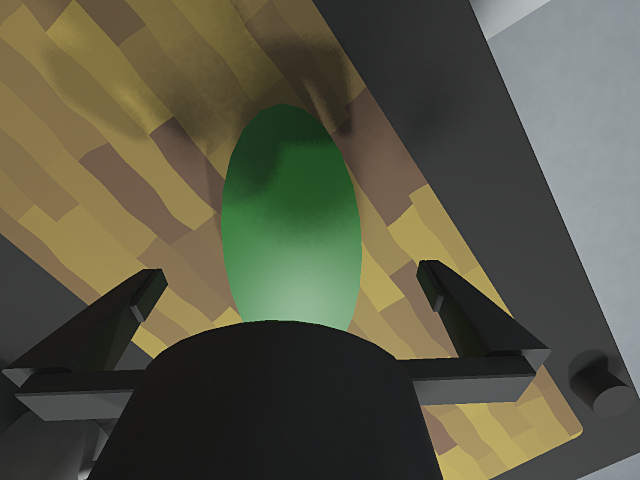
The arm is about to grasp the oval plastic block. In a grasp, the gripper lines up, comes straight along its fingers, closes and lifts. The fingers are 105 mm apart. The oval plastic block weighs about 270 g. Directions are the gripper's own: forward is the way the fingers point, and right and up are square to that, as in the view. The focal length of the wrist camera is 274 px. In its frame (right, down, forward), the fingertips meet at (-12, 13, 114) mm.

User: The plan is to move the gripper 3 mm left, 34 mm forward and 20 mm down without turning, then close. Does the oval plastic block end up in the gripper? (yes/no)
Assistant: yes

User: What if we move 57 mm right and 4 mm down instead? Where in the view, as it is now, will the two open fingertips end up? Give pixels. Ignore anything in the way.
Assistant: (304, 279) and (547, 271)

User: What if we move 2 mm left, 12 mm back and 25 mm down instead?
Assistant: (166, 339) and (410, 330)
